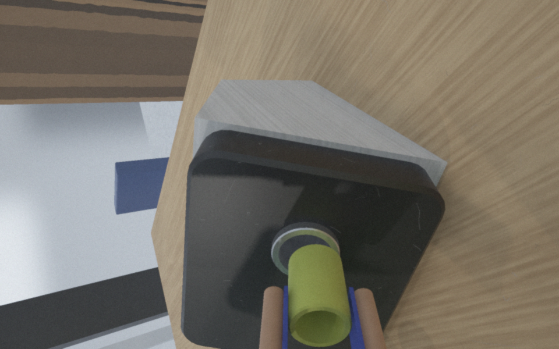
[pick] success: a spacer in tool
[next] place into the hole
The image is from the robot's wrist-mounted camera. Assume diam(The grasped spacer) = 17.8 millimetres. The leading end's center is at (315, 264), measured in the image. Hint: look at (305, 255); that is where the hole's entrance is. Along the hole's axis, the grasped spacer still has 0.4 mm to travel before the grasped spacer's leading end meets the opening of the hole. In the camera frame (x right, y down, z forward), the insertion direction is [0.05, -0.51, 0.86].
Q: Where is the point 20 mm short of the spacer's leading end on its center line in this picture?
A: (318, 314)
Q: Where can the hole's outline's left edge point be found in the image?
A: (278, 256)
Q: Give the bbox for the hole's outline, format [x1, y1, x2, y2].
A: [278, 234, 332, 274]
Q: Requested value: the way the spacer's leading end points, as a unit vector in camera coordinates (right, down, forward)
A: [0.03, -0.48, 0.87]
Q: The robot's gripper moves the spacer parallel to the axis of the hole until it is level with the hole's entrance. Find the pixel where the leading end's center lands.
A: (314, 264)
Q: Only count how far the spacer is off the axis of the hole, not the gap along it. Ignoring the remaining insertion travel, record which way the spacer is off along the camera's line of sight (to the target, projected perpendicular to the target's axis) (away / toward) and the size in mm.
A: Away, 4.0 mm
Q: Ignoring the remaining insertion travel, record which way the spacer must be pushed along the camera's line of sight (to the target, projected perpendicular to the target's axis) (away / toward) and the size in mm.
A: Toward, 4.0 mm
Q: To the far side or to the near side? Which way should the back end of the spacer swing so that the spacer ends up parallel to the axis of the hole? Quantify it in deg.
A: far side, 1°
